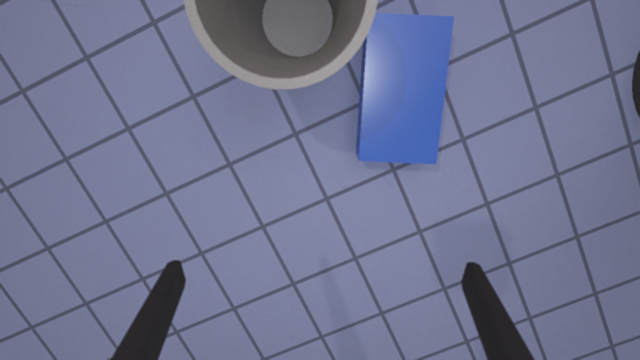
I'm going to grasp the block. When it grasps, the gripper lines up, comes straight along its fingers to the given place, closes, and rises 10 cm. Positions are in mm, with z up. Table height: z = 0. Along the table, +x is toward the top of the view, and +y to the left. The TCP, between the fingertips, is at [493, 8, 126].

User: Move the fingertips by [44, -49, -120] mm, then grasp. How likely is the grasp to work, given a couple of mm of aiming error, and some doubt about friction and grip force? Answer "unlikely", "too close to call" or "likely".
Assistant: likely

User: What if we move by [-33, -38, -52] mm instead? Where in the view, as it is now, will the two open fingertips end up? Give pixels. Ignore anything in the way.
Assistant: [318, 283] and [505, 284]

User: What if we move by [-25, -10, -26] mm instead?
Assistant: [239, 298] and [461, 300]

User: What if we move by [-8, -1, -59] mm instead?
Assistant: [232, 222] and [419, 223]

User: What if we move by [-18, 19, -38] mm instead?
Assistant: [171, 265] and [378, 266]
